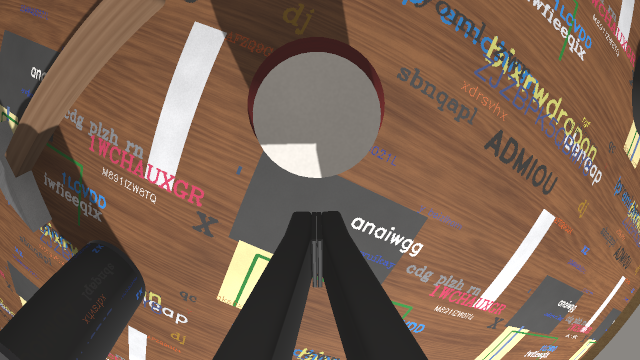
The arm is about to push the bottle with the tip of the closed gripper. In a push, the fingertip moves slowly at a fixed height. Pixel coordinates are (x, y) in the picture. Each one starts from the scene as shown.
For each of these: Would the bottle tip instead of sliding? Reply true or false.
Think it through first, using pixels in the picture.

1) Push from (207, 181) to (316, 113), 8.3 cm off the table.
Center of mass: (315, 100)
The push is 8.3 cm up, and the edge of the base is 2.1 cm past the center of mass.
Tipping takes table friction over about 0.3, and most tables have more.
Answer: true

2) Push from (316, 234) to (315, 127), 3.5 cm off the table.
Center of mass: (315, 100)
The push is 3.5 cm up, and the edge of the base is 2.1 cm past the center of mass.
Tipping takes table friction over about 0.6, and most tables have less.
Answer: false
